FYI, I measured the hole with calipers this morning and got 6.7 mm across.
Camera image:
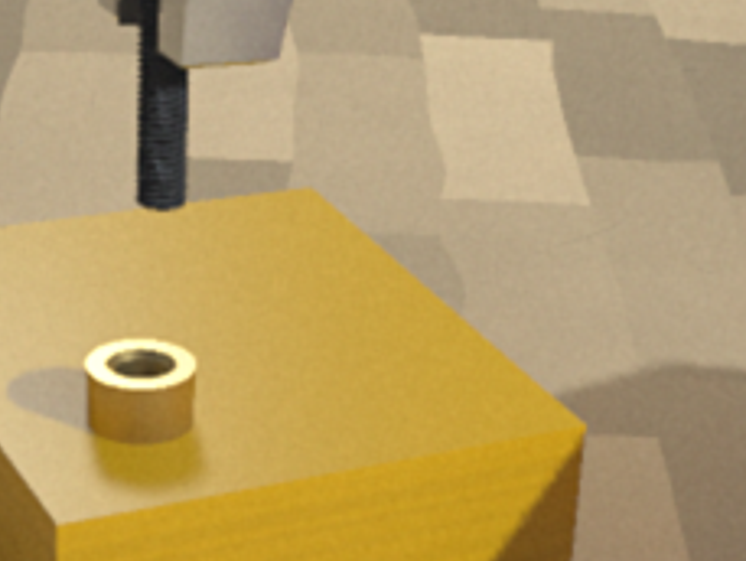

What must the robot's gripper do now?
Shift the held workpiece 0.2 cm to the left and 0.4 cm away from the viewer. Then slide it straight in.
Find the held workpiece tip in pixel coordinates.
(161, 202)
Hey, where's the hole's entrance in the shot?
(141, 363)
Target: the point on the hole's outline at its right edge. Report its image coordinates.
(169, 364)
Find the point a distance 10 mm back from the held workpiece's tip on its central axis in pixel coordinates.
(162, 120)
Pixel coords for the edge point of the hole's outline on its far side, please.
(141, 351)
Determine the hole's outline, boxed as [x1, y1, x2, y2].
[113, 351, 169, 376]
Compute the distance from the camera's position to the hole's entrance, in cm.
30.0 cm
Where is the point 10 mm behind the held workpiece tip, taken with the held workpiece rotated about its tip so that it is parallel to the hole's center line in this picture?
(162, 120)
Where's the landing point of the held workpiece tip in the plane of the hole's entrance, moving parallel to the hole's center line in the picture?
(157, 377)
